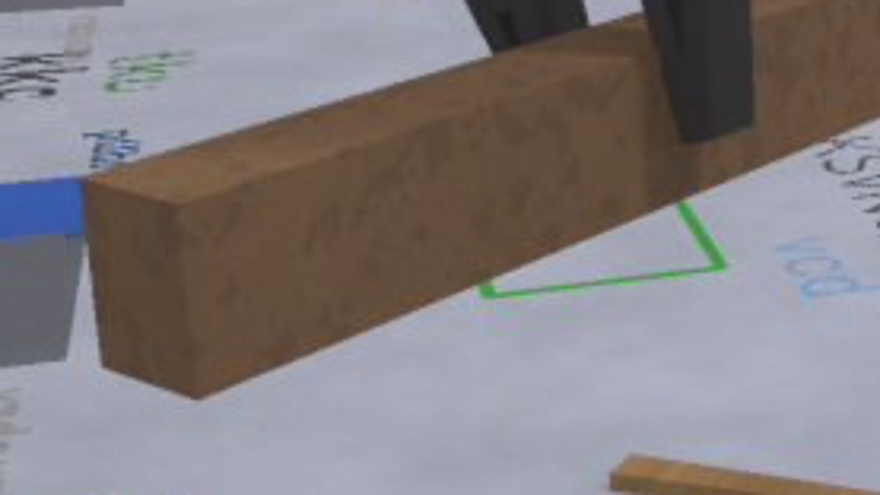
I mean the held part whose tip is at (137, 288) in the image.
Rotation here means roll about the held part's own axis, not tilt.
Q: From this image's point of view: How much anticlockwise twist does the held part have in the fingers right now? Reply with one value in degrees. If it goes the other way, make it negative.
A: -17
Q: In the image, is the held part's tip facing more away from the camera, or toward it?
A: toward
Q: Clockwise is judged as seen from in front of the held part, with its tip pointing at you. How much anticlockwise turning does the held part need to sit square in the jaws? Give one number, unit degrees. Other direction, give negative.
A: 17
